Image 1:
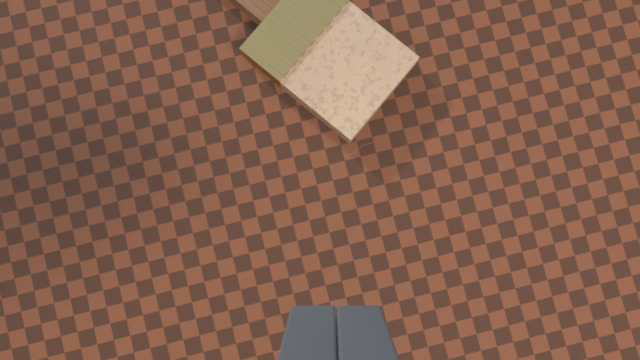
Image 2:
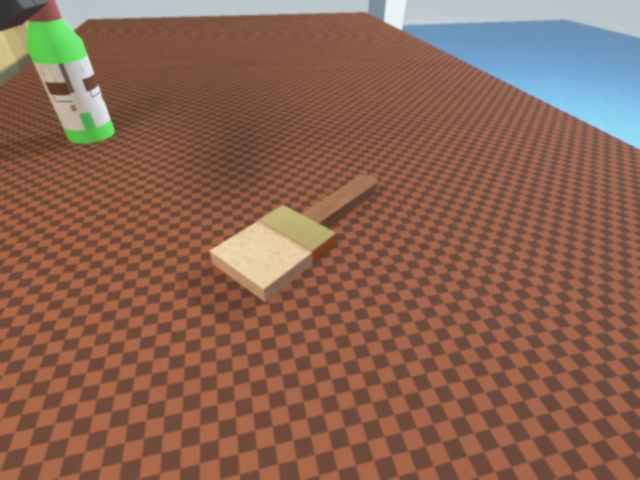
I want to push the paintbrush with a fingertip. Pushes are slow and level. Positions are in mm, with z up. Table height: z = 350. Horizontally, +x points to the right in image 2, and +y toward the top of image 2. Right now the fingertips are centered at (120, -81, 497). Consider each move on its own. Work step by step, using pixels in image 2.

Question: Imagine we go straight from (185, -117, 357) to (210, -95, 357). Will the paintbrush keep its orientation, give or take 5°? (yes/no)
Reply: Center of mass: (300, 230)
Path: (201, 281) to (244, 258)
Looking along the push, its line passes 1 mm left of the center of mass.
That leaves almost no lever to turn it.
Answer: yes

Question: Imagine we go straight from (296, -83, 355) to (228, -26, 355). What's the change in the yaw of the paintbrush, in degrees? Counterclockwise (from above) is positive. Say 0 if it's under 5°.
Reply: Center of mass: (300, 230)
Path: (367, 249) to (279, 203)
Looking along the push, its line passes 16 mm right of the center of mass.
Pushing on the right turns it counterclockwise.
Answer: 53

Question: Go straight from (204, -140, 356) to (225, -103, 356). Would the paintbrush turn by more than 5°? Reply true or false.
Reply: Center of mass: (300, 230)
Path: (224, 310) to (265, 268)
The line of the push goes through the center of mass.
That leaves almost no lever to turn it.
Answer: false
